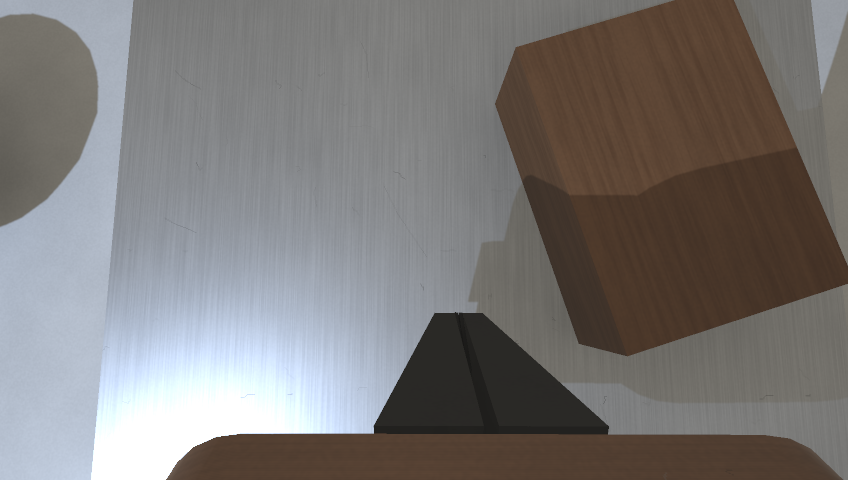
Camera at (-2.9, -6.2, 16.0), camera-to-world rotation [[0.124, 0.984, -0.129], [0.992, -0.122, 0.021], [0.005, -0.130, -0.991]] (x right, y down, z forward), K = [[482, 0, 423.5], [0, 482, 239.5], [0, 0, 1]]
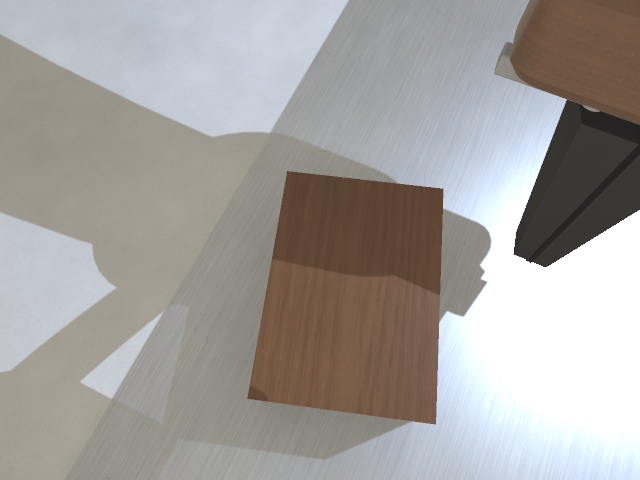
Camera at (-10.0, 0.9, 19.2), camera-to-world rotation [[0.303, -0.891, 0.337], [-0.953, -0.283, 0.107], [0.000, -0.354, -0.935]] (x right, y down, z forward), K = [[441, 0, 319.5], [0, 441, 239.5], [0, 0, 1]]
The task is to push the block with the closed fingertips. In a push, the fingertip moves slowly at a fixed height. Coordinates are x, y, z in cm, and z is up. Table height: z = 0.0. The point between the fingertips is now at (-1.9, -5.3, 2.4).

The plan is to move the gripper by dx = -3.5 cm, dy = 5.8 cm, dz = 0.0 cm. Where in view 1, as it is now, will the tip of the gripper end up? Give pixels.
(639, 187)

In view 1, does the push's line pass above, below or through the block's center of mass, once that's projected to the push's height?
Through it

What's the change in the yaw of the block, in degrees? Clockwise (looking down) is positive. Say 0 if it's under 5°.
0
